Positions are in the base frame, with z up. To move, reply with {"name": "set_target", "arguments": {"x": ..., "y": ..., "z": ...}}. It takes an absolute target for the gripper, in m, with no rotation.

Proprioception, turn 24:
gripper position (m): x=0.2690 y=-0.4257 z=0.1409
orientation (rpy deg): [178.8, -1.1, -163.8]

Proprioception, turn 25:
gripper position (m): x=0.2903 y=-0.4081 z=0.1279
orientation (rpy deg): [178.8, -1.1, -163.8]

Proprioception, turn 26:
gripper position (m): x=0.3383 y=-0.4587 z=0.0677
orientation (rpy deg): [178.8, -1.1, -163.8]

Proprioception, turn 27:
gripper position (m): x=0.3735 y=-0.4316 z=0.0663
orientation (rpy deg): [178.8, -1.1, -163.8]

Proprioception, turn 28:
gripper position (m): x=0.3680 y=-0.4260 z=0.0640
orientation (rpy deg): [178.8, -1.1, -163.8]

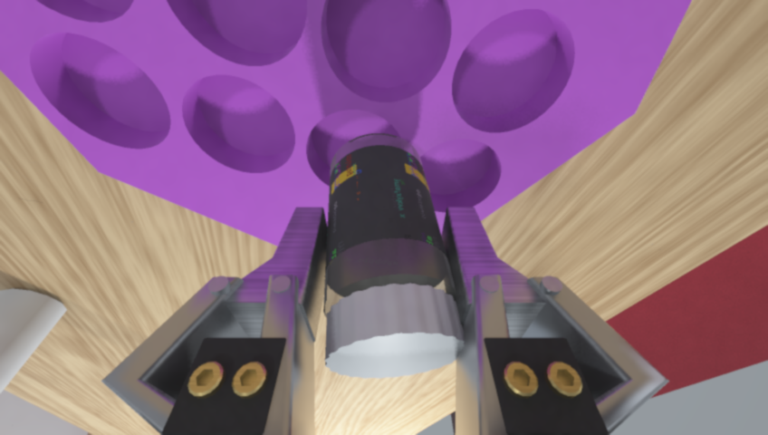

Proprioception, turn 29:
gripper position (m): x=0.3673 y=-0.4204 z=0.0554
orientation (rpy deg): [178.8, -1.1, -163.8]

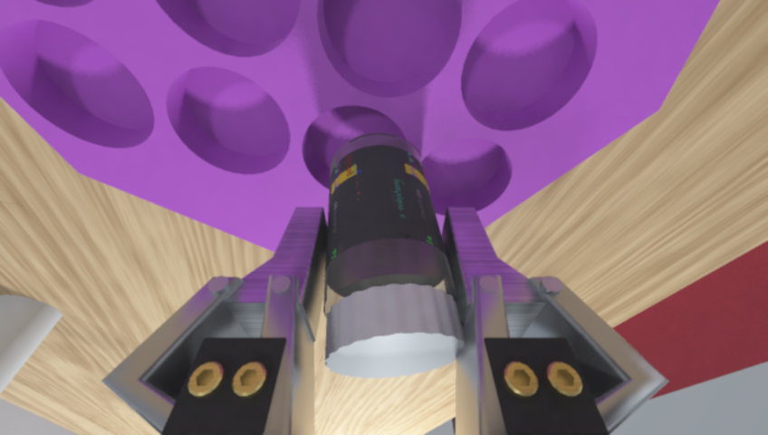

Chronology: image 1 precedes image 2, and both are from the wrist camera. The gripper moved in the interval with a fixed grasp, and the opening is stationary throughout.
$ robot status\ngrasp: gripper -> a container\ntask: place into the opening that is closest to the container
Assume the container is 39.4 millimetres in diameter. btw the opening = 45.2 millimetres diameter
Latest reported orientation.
[178.8, -1.1, -163.8]
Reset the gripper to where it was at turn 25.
{"name": "set_target", "arguments": {"x": 0.2903, "y": -0.4081, "z": 0.1279}}
